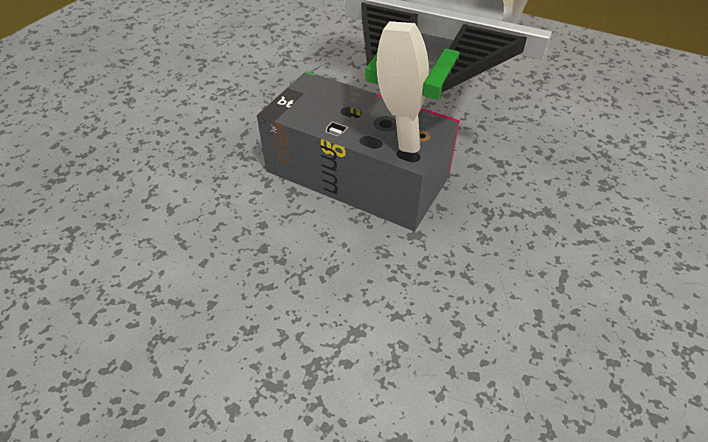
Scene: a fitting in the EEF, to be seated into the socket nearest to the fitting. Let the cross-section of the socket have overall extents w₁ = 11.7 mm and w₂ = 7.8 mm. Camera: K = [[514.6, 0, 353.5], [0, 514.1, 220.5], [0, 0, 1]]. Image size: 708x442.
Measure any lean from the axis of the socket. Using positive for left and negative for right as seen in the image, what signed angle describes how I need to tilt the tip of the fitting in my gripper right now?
9°

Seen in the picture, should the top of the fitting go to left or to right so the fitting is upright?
right

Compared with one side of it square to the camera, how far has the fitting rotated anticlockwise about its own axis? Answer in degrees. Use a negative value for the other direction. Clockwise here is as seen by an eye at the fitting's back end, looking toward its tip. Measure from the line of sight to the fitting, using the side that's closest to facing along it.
-24
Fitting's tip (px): (409, 148)
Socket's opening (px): (408, 154)
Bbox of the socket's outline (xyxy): [396, 148, 420, 161]
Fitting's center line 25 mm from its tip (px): (405, 103)
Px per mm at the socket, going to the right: 2.1
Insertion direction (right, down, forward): [0.00, 0.66, 0.75]
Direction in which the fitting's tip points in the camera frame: [0.14, 0.68, 0.72]
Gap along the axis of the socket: 3.9 mm
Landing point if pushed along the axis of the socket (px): (408, 154)
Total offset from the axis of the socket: 0.5 mm
